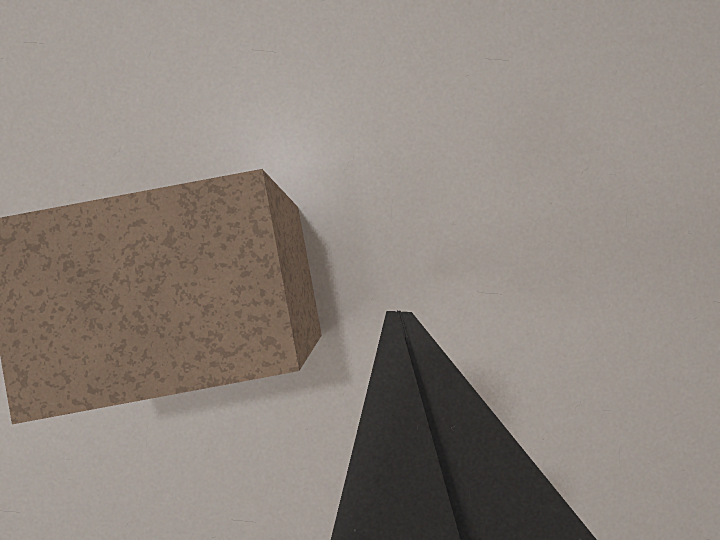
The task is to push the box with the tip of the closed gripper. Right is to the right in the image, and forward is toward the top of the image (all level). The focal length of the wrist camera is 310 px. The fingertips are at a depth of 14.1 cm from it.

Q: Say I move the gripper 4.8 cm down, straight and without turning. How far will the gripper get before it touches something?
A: All the way

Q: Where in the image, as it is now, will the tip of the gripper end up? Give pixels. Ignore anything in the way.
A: (388, 309)

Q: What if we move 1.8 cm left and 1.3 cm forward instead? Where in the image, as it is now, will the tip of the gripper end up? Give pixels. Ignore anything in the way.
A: (357, 292)

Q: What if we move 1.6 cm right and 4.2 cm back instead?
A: (433, 415)

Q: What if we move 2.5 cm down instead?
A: (392, 314)

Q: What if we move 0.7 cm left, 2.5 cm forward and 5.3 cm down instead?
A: (376, 268)

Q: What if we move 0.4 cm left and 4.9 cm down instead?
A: (381, 309)

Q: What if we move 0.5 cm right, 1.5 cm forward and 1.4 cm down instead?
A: (405, 286)

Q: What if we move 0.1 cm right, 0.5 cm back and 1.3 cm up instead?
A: (405, 337)
